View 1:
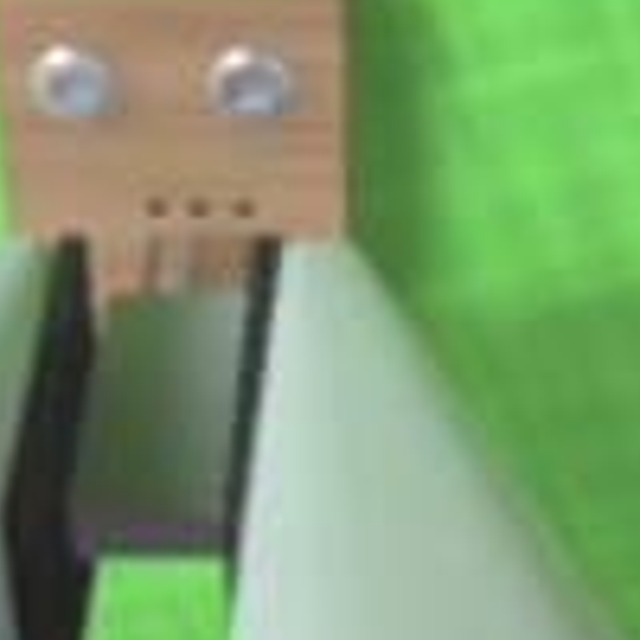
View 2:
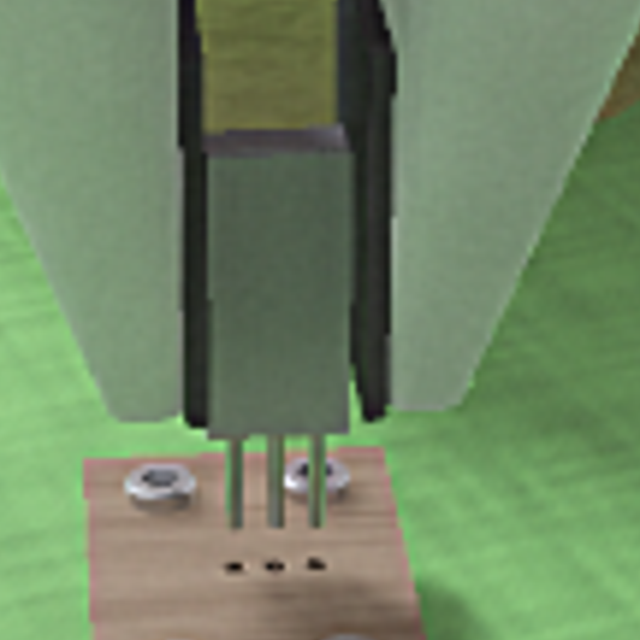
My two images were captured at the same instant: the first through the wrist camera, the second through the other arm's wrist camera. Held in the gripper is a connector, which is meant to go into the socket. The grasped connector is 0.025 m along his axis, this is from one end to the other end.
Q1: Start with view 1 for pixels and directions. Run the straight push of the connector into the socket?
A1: Yes. It's lined up and straight, so guide it straight in.
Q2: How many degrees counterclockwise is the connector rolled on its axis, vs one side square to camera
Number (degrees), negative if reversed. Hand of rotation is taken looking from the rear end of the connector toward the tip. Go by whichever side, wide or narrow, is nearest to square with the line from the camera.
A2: 10
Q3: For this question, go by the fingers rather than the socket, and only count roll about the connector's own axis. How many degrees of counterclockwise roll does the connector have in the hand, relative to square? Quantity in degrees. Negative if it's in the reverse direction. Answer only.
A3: 0
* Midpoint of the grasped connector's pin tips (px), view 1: (198, 239)
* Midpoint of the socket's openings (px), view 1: (202, 211)
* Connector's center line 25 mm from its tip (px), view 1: (156, 532)
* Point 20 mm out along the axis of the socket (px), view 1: (171, 430)
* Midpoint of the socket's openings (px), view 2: (275, 565)
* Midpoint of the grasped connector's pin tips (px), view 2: (275, 525)
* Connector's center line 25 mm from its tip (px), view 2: (274, 145)
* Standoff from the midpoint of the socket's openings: 2.9 mm
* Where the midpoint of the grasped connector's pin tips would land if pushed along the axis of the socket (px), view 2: (275, 565)
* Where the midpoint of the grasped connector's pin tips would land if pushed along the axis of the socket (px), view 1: (202, 211)
